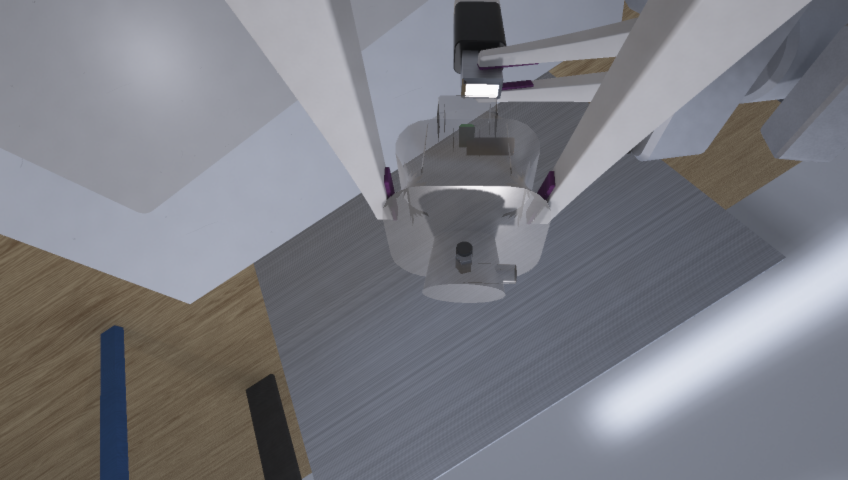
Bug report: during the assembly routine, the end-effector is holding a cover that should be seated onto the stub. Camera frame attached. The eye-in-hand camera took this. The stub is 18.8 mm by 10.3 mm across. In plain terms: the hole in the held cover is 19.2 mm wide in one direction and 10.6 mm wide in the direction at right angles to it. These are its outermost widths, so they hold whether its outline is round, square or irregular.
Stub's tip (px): [481, 90]
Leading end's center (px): [467, 111]
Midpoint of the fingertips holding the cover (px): [461, 216]
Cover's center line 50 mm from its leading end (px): [465, 192]
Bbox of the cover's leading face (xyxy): [438, 94, 497, 127]
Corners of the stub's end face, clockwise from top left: [463, 81], [502, 82], [499, 99], [462, 99]
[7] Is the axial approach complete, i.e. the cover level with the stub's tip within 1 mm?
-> No
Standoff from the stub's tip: 18 mm
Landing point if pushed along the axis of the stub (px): [466, 88]
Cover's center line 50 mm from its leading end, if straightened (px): [469, 194]
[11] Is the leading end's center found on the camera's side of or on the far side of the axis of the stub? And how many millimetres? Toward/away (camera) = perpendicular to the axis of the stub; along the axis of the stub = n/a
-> Camera's side, 2 mm
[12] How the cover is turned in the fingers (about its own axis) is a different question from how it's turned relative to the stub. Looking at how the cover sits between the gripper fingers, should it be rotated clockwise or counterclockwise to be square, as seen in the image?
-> Clockwise
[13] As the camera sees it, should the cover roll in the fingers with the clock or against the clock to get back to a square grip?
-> with the clock
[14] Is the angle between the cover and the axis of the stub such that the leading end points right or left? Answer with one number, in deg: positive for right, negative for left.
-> 2
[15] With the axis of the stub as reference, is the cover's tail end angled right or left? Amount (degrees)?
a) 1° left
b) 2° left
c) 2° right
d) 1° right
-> b
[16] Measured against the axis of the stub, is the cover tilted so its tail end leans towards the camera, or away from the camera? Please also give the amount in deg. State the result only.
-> Towards, 1°
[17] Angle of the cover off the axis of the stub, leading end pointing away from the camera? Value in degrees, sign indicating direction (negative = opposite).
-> 1
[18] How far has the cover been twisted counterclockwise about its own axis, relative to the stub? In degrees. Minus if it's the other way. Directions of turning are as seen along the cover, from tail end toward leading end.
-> 4
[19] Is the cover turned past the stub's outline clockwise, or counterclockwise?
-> counterclockwise
